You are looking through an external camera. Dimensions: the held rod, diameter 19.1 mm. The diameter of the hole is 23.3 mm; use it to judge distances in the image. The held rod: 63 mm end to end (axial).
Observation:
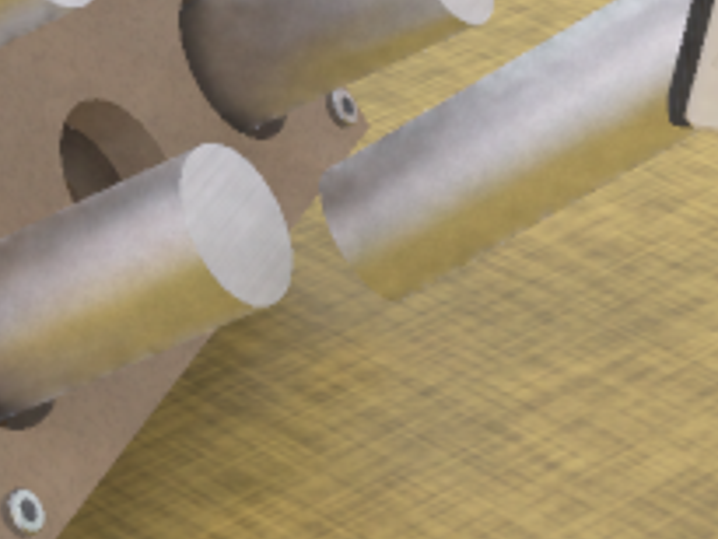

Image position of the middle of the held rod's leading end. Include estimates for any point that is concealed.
[365, 235]
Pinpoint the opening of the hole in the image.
[123, 185]
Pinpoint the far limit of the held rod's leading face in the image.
[390, 223]
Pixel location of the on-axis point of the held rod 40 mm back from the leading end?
[626, 83]
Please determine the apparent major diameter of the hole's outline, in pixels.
187 px
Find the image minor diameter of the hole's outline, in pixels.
103 px
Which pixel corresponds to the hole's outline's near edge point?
[74, 205]
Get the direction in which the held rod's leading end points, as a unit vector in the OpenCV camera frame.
[-0.83, 0.45, 0.33]
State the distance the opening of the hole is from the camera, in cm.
40.4 cm
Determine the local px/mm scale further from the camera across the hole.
4.5
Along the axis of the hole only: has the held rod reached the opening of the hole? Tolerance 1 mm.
no
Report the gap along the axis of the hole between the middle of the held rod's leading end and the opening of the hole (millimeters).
20.1 mm
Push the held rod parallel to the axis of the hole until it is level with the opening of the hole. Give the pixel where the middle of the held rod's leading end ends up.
[241, 288]
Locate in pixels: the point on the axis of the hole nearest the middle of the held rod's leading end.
[249, 127]
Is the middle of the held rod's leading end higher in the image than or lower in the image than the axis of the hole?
lower
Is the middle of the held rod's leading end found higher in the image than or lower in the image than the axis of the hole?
lower
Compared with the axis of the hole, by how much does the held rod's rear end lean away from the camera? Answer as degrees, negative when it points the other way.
+8
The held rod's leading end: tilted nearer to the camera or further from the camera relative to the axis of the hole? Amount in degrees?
nearer, 8°
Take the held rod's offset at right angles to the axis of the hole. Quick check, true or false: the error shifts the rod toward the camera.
False
